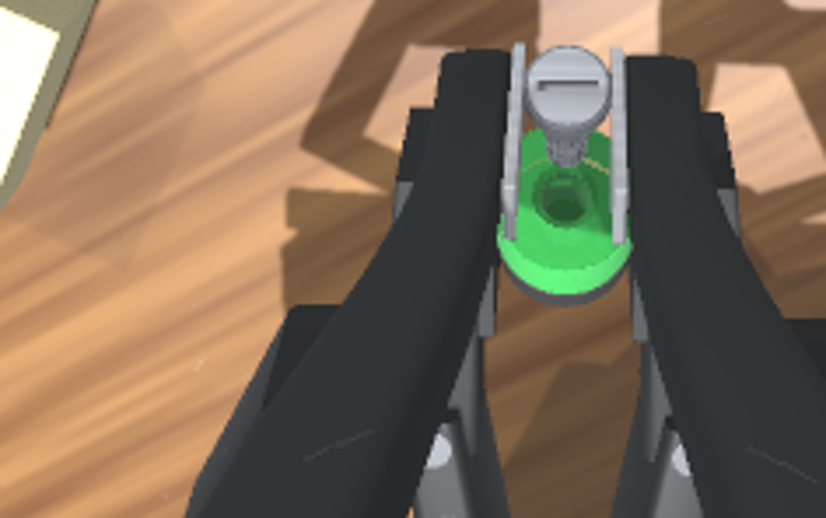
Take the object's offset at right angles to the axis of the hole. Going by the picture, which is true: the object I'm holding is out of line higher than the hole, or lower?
higher
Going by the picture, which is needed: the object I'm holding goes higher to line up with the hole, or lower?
lower
